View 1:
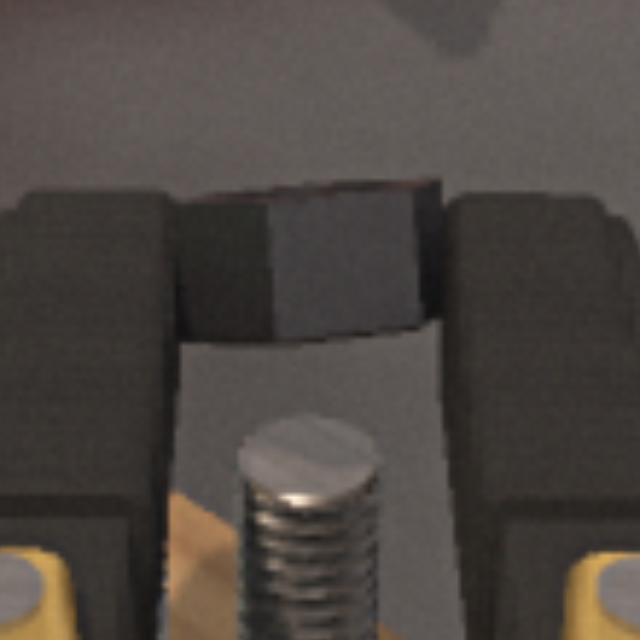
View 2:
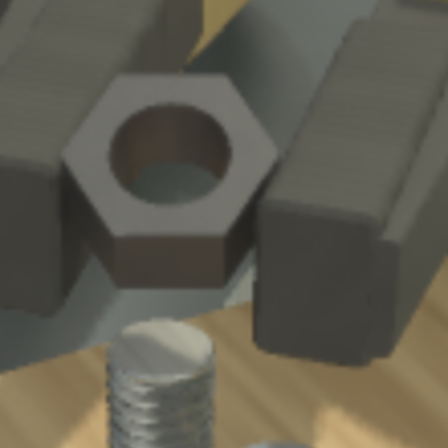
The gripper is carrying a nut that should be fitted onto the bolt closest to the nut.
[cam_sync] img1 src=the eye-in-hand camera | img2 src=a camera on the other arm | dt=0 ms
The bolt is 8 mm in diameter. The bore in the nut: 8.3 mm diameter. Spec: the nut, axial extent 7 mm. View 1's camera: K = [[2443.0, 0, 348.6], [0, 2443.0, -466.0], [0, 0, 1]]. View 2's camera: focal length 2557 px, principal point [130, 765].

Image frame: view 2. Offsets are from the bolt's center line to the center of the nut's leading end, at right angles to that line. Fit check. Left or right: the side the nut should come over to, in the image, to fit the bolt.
Left
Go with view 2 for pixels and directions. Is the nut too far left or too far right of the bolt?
right
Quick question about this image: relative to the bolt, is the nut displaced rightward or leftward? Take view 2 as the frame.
It's displaced rightward.
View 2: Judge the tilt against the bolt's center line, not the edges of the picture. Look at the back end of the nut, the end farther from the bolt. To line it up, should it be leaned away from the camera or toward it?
Away
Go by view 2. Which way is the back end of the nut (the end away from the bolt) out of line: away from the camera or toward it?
Toward it
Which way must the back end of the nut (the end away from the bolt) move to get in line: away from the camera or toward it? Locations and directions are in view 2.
Away from the camera
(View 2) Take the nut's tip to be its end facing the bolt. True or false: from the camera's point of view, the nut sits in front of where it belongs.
False
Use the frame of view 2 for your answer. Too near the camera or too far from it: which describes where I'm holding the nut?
Too far from it.
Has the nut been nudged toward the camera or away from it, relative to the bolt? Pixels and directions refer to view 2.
Away from it
